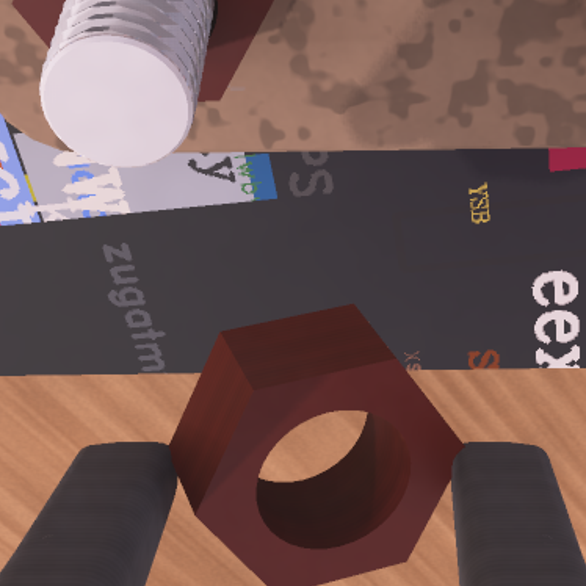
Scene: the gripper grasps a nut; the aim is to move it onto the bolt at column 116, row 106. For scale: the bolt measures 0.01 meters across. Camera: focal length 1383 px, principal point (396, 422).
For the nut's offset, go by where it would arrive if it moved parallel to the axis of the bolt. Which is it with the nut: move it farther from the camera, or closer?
Move it closer to the camera, 17.4 mm.
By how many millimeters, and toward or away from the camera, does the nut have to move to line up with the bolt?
17.4 mm toward the camera.
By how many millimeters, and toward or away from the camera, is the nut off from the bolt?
17.4 mm away from the camera.
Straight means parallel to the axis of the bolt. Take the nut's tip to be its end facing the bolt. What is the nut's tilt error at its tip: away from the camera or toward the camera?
The tip is off by 17° away from the camera.
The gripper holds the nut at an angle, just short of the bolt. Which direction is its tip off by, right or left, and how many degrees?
Left, 17 degrees
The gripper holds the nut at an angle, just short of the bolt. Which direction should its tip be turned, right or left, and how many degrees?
Right, 17 degrees
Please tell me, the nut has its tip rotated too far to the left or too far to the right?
Too far to the left.
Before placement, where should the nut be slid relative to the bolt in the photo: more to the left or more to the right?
It should be slid more to the left.
